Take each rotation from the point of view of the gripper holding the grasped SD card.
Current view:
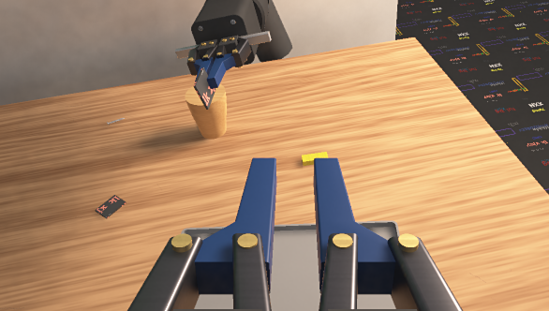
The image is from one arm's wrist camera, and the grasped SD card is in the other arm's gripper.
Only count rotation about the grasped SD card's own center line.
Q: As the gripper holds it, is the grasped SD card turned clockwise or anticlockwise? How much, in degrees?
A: 8 deg clockwise
